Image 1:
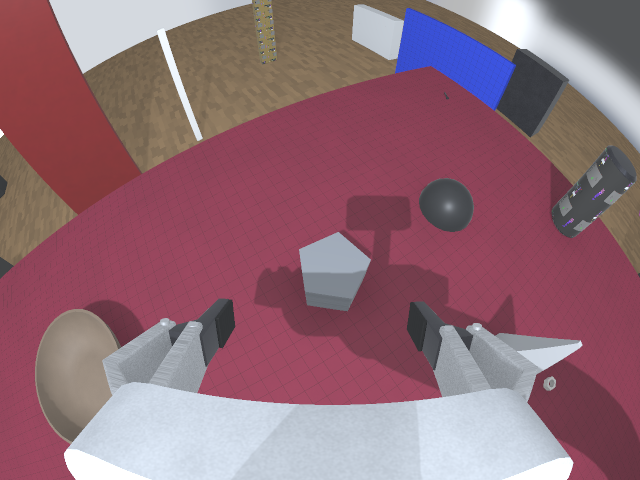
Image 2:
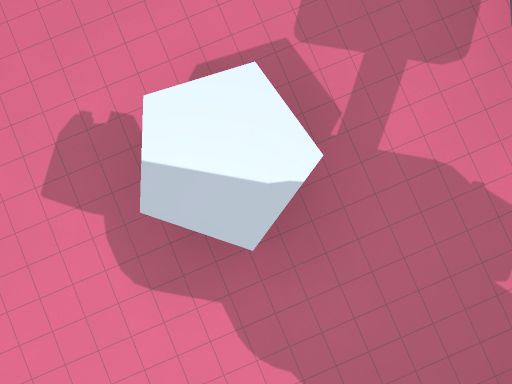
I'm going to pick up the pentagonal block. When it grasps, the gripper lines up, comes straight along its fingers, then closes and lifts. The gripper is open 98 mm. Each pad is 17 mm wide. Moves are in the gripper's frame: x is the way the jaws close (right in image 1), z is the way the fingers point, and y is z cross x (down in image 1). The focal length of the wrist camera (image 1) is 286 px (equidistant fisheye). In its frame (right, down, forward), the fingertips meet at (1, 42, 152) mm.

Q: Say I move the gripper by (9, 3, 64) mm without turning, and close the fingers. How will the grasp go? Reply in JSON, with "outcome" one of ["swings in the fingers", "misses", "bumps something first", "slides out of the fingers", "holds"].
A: {"outcome": "slides out of the fingers"}

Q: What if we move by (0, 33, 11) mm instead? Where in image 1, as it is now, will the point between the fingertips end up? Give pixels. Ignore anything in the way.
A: (320, 355)

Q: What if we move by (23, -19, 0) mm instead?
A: (365, 285)
